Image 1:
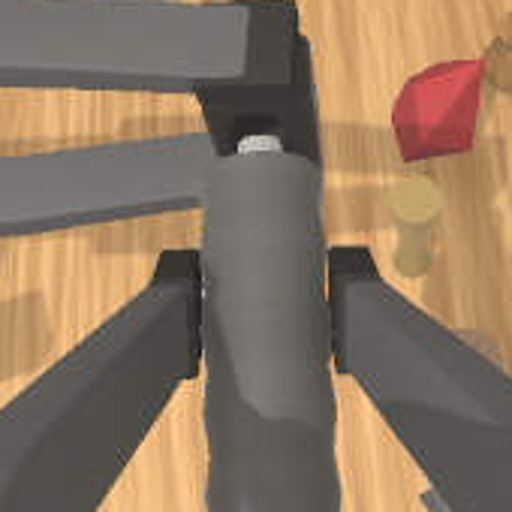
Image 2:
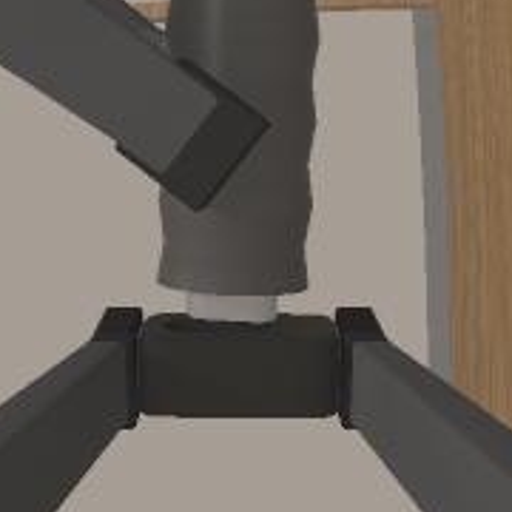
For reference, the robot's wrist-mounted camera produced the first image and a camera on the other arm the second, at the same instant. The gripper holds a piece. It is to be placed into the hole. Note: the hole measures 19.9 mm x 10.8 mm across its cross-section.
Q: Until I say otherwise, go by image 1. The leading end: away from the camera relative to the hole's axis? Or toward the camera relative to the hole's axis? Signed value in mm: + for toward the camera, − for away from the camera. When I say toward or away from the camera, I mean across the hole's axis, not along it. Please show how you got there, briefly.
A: Image 1: leading end at [259, 152], hole at [258, 138]
Image 2: leading end at [231, 316], hole at [215, 325]
Let g be the gap along the axis, d the offset away from image 1's camera, and s the offset to the right in image 1
s ≈ 0.3 mm
In image 1 it looks 3.2 mm out along the axis: 0.88 g + 0.47 d = 3.2
In image 2 it looks 3.1 mm across the axis (right is positive): 0.99 d + 0.17 s = 3.1
Solving: g = 2.0 mm, d = 3.1 mm
Answer: -3.1
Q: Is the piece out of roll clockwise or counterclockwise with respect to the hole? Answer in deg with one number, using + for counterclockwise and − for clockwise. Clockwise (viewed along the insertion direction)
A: -6
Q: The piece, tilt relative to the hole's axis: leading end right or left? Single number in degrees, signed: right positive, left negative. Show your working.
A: Leading end at [259, 152]
50 mm back along its center line: [268, 387]
If it were straight, that would be at [264, 386]
The difference has a component of 4.4 px right
At about 5.17 px/mm, that's 4.4 / 5.17 = 0.9 mm
Its tail end leans asin(0.9 / 50) = 1° that way, so its leading end points left
Answer: -1
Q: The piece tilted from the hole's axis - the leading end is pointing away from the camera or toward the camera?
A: toward
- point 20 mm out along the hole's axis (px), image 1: [259, 226]
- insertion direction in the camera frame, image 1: [-0.03, -0.95, 0.31]
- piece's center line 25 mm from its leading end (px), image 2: [235, 190]
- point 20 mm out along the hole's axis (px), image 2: [215, 225]
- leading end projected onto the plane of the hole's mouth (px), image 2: [231, 325]
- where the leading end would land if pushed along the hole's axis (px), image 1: [259, 144]
